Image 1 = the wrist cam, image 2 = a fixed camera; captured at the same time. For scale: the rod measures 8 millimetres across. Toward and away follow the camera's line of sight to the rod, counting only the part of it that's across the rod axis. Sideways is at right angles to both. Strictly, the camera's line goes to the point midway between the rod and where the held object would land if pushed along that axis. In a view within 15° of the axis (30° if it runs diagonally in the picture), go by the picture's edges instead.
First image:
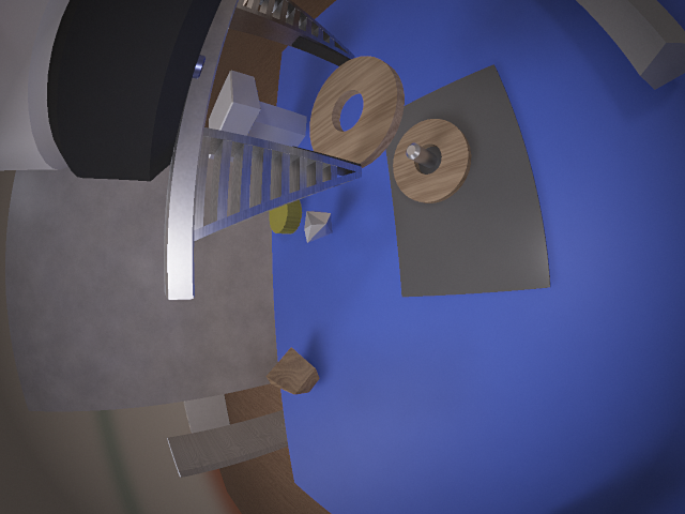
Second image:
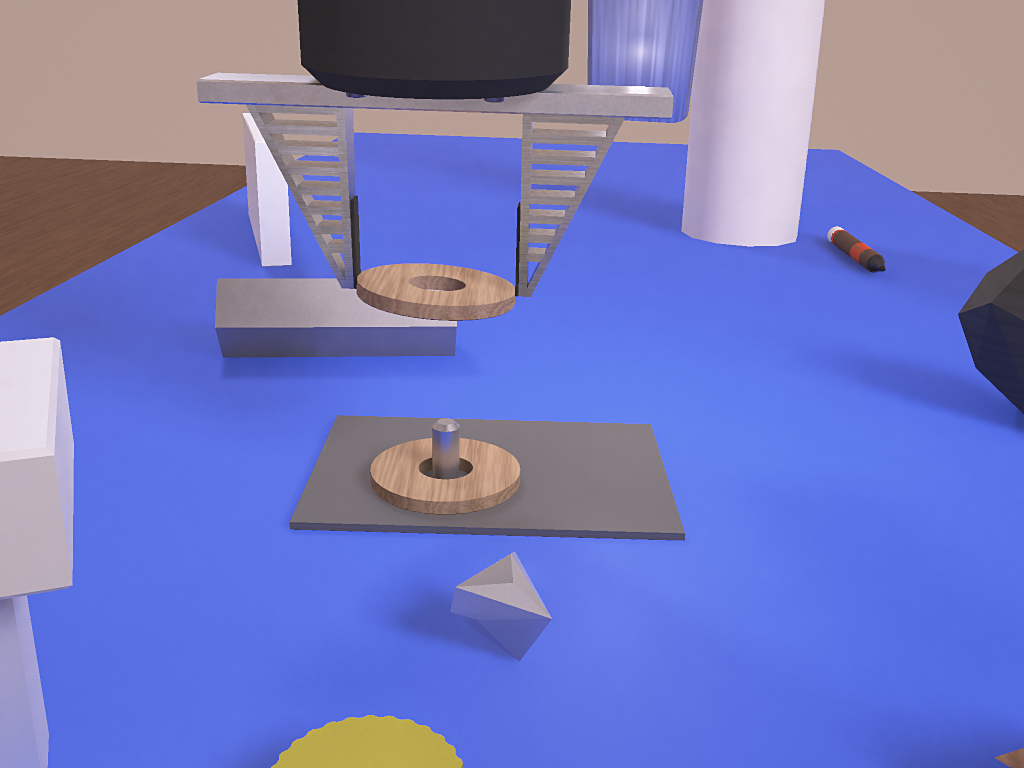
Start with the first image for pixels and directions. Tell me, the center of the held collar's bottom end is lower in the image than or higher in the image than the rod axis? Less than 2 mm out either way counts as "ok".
Higher
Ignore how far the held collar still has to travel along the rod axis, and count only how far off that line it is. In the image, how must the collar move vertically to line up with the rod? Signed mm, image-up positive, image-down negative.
-3.3 mm
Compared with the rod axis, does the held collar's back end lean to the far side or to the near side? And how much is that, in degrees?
3° to the near side
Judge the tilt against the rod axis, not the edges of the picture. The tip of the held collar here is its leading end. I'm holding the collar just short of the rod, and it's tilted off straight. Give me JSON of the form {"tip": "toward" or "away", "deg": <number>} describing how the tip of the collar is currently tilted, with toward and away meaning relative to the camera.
{"tip": "away", "deg": 3}
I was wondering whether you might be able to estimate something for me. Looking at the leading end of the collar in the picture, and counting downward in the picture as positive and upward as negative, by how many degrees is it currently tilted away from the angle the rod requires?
-2°
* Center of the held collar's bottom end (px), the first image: (354, 113)
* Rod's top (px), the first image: (411, 150)
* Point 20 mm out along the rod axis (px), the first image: (383, 136)
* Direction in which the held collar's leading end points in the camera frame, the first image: [0.72, -0.05, 0.69]
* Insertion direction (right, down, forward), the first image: [0.74, 0.01, 0.68]
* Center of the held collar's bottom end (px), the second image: (436, 297)
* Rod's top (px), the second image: (445, 421)
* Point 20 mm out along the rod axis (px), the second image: (446, 356)
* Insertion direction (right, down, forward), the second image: [-0.03, 0.94, 0.35]
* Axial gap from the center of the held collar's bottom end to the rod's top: 37.1 mm
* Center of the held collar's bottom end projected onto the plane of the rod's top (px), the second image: (435, 419)
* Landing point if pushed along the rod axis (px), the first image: (412, 143)
